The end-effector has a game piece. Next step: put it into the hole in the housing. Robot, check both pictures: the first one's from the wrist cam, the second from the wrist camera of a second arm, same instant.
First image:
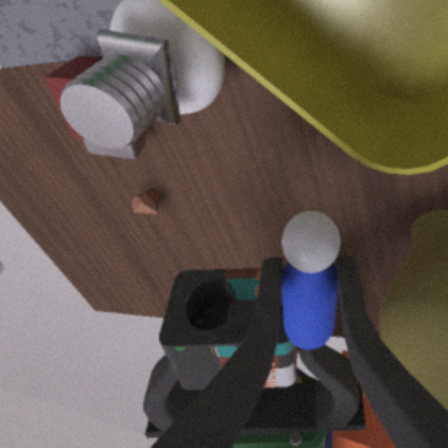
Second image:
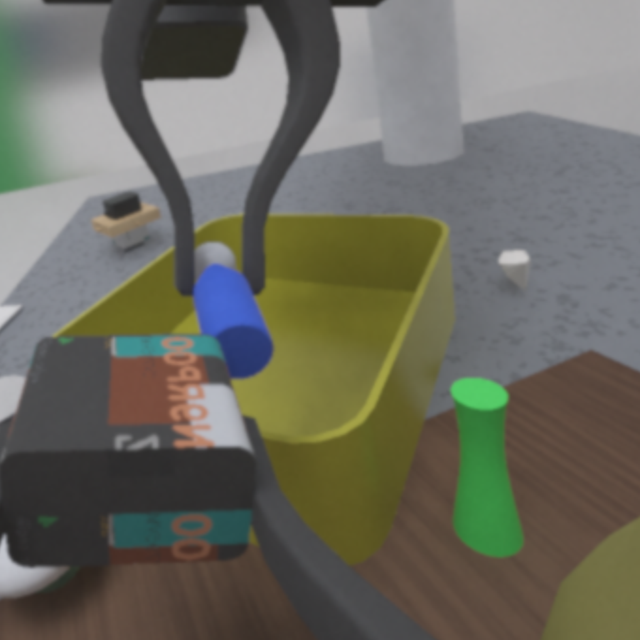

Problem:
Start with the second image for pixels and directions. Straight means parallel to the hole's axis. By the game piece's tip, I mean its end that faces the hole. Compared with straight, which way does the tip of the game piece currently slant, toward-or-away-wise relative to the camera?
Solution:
Away from the camera
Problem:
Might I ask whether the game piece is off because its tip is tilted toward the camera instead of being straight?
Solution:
No
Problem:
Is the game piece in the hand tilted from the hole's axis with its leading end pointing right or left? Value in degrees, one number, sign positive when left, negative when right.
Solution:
1
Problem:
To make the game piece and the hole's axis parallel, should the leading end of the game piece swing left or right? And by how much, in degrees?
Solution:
1° right
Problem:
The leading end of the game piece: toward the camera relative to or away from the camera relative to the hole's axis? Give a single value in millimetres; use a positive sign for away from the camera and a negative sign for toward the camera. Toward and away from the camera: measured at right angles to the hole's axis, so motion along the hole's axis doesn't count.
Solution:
-2.5
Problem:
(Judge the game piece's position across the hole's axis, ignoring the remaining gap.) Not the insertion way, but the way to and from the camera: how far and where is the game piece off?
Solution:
2.5 mm too close to the camera
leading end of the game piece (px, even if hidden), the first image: [309, 322]
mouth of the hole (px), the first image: [211, 303]
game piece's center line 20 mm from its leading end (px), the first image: [310, 288]
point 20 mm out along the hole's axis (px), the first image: [200, 266]
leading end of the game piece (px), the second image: [239, 352]
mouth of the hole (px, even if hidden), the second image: [101, 383]
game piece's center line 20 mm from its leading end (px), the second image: [224, 304]
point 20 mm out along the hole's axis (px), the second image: [104, 333]
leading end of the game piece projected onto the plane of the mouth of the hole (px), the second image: [240, 354]
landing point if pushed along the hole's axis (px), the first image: [309, 322]
